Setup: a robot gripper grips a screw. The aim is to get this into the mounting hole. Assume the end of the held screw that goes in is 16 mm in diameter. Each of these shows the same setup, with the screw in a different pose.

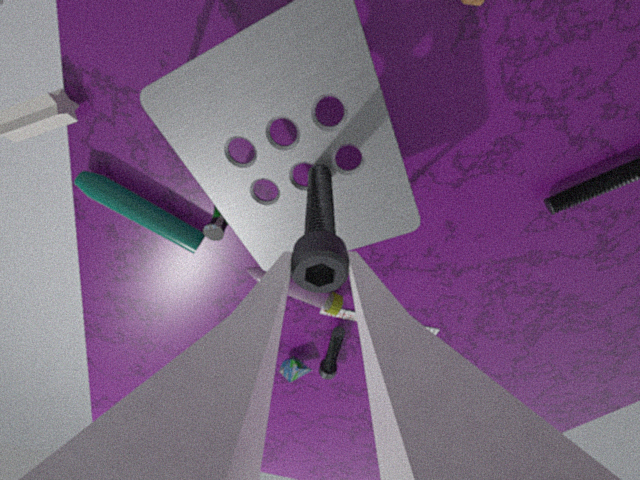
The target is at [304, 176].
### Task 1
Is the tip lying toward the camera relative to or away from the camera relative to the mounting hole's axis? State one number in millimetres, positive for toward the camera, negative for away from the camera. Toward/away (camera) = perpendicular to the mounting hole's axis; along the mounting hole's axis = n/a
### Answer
4.0
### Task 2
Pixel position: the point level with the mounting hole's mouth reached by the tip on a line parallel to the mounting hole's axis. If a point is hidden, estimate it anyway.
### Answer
[320, 174]

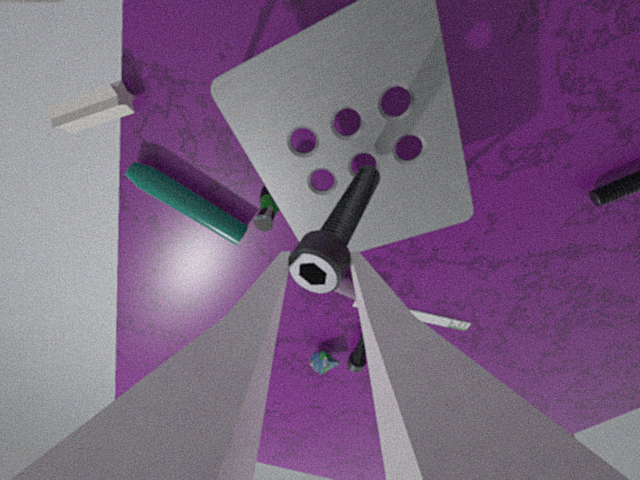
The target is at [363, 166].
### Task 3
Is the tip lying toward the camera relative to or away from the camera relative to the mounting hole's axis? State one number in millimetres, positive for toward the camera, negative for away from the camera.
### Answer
-0.5
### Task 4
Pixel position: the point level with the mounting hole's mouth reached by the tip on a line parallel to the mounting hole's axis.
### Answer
[367, 166]

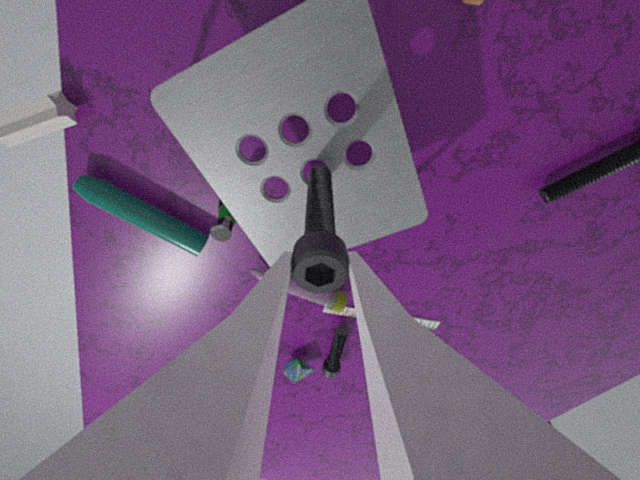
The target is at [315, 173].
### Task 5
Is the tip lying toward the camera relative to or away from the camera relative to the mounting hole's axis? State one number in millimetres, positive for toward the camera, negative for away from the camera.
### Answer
0.8
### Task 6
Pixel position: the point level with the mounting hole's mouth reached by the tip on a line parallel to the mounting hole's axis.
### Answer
[319, 171]

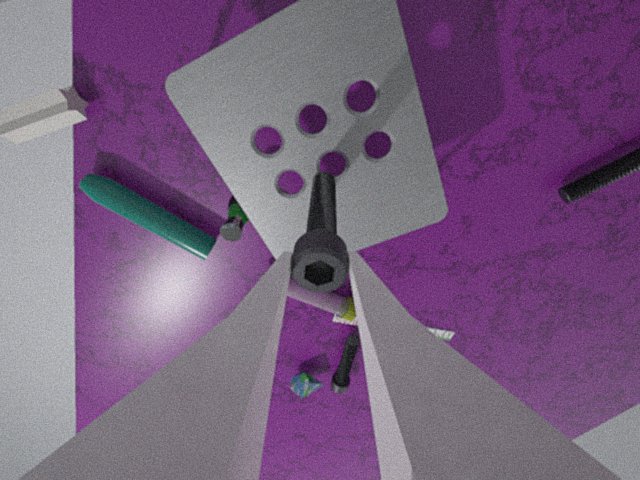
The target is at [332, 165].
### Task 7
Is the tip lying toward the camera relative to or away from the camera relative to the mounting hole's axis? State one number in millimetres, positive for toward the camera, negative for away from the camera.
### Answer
-10.5
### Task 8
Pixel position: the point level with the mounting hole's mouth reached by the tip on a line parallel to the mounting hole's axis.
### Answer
[324, 181]
